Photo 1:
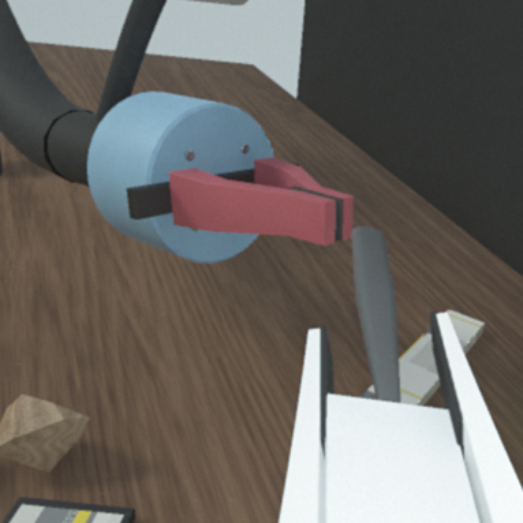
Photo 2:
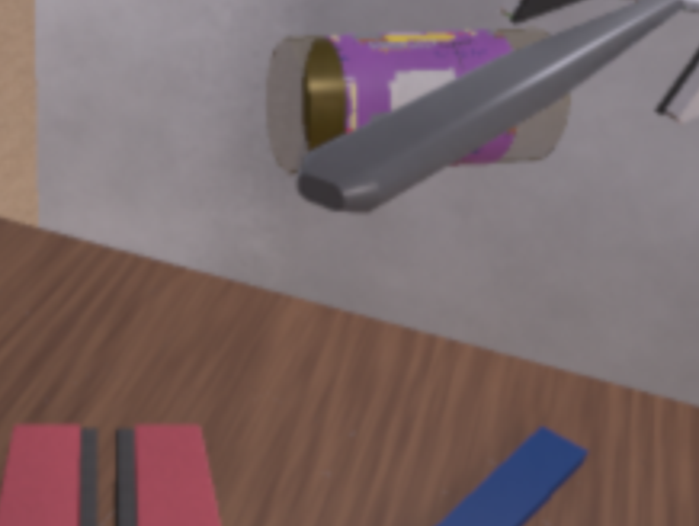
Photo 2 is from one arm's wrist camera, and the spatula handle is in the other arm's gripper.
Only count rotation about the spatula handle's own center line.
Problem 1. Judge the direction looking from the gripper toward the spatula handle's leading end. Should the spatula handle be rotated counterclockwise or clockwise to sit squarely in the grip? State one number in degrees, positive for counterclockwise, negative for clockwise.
19.0

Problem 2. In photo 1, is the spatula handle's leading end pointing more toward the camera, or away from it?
away

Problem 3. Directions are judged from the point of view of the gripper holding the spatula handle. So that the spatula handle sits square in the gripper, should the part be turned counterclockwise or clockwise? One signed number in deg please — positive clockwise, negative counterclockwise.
-19.0

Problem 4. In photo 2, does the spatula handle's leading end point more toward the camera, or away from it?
toward
